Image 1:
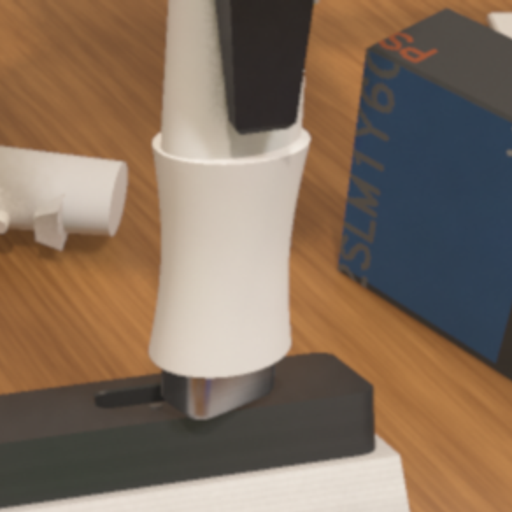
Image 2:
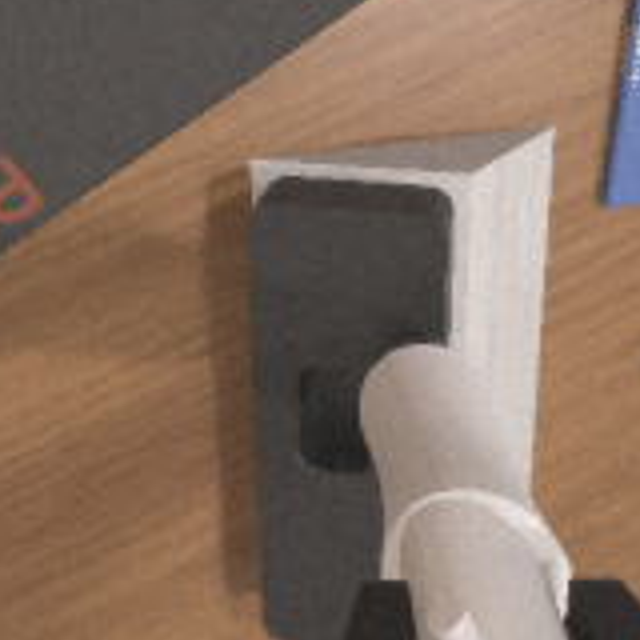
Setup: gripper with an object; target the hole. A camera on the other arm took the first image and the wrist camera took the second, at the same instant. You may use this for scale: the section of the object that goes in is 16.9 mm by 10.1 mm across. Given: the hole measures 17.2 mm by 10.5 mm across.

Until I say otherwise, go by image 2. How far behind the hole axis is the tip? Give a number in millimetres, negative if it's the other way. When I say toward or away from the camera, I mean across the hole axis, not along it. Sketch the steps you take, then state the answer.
Image 2: tip at (426, 390), hole at (332, 423)
Image 1: tip at (217, 393), hole at (148, 393)
Let g be the gap along the axis, d the offset away from image 2's camera, and s the offset to the right in image 2
s ≈ 11.2 mm
In image 2 it looks -8.5 mm out along the axis: 0.6 g + 0.8 d - 0.05 s = -8.5
In image 1 it looks -1.1 mm out along the axis: 0.96 g + 0.03 d - 0.27 s = -1.1
Solving: g = 2.4 mm, d = -11.7 mm
Answer: -11.7

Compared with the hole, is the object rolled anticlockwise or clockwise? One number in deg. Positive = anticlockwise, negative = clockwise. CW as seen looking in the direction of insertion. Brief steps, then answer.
Across its tip, its midline runs from (394, 406) to (457, 374)
Matched to the hole, that would run from (390, 391) to (461, 389)
So it's rolled about 29° anticlockwise
Answer: 29

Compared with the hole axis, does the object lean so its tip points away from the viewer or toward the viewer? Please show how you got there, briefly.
Tip at (426, 390)
30 mm back along its center line: (463, 530)
If it were straight, that would be at (393, 544)
The difference has a component of 29.0 px toward the viewer
At about 7.39 px/mm, that's 29.0 / 7.39 = 3.9 mm
Its back end leans asin(3.9 / 30) = 7° that way, so its tip points away from the viewer
Answer: away

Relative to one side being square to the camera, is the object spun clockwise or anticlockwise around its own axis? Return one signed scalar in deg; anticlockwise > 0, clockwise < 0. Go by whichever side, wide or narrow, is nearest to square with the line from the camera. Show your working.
Across its tip, its midline runs from (394, 406) to (457, 374)
Square to the camera, that would run from (391, 399) to (460, 381)
So it's rolled about 14° anticlockwise
Answer: 14

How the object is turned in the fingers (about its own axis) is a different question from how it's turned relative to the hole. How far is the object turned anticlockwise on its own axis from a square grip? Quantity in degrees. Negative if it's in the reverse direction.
29

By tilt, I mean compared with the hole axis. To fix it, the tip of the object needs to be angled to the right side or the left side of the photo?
It needs to be angled to the right side.

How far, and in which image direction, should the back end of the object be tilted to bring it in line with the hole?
13° to the left

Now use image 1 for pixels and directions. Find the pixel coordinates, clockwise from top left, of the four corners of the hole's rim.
(92, 392), (194, 378), (206, 394), (99, 409)

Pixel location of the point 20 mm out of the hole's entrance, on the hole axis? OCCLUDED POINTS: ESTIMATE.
(135, 270)

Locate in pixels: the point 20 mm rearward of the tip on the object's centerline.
(224, 270)

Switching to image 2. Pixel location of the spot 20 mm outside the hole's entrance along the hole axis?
(300, 516)

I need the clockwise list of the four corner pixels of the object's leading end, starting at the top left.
(367, 359), (430, 327), (483, 420), (421, 451)

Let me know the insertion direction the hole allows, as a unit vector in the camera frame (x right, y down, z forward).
[0.24, -0.32, 0.92]

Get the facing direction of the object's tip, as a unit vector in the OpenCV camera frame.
[-0.01, -0.25, 0.97]

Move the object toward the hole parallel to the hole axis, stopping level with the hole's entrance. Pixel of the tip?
(428, 380)

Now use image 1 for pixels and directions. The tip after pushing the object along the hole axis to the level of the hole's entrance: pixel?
(219, 408)

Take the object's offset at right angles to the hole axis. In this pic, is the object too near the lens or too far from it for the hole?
Too near
